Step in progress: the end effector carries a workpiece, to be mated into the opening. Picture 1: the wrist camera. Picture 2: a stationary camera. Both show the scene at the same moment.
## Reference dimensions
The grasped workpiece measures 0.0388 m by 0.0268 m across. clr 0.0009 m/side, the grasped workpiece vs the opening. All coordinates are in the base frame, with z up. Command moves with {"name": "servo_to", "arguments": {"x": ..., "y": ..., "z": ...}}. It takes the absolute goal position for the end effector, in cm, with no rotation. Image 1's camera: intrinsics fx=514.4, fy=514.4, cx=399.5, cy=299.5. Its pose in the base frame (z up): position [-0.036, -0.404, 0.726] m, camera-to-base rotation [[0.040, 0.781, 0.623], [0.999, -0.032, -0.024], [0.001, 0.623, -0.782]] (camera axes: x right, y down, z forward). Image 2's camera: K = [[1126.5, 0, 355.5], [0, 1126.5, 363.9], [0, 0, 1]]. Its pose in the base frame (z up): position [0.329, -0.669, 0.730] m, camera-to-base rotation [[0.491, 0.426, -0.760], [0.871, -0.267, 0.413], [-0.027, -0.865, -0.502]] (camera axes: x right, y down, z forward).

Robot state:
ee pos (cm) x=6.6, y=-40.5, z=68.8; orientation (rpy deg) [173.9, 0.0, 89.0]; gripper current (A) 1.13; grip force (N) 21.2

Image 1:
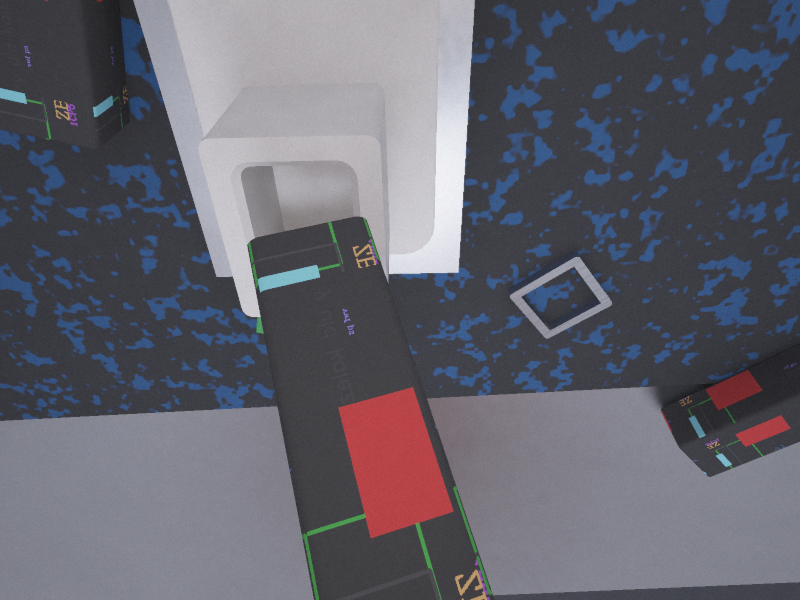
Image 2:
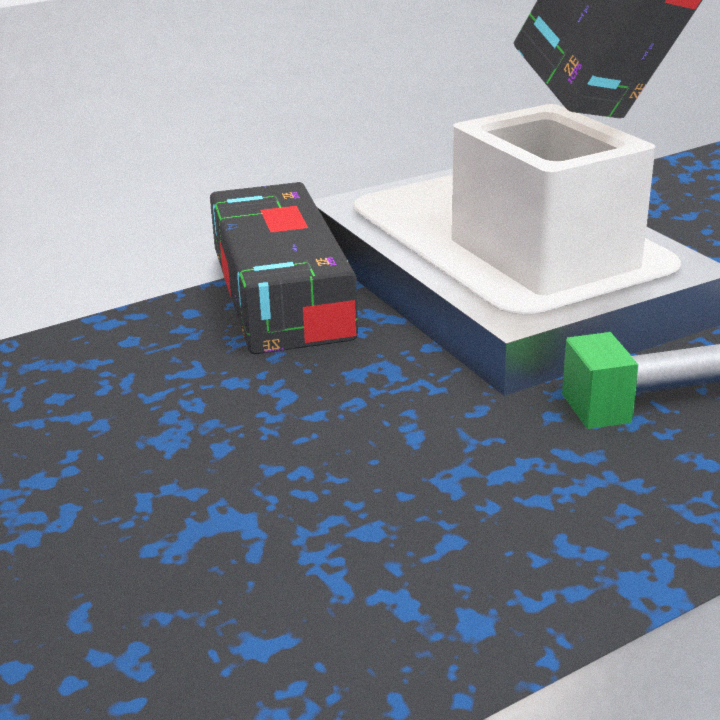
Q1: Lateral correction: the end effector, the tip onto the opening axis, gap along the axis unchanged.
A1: {"name": "servo_to", "arguments": {"x": 6.6, "y": -41.1, "z": 68.8}}
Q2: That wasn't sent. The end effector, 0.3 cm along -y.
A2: {"name": "servo_to", "arguments": {"x": 6.6, "y": -40.8, "z": 68.8}}
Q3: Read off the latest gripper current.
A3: 1.13 A
